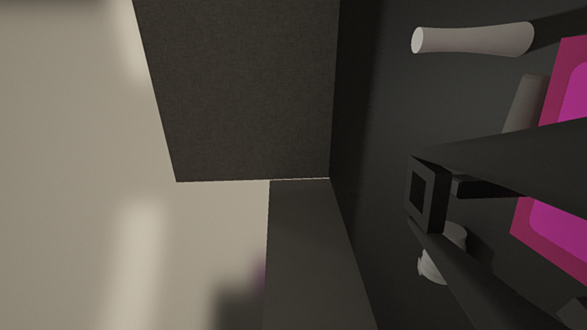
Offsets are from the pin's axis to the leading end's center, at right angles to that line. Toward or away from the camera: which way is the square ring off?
Toward the camera
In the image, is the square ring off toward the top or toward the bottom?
Bottom
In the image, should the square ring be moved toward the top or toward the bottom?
Top
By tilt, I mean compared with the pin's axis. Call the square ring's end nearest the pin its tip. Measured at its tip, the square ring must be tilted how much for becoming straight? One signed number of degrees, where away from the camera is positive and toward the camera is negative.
+4°
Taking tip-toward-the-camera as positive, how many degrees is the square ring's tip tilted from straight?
4 degrees
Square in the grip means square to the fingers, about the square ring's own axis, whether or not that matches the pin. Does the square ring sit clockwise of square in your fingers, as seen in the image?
Yes
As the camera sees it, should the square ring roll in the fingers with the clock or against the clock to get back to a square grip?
against the clock
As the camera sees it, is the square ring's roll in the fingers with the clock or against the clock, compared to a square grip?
with the clock
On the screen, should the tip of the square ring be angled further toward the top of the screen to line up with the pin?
Yes
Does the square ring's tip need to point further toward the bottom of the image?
No
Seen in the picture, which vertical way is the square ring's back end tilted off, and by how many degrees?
Up, 2°
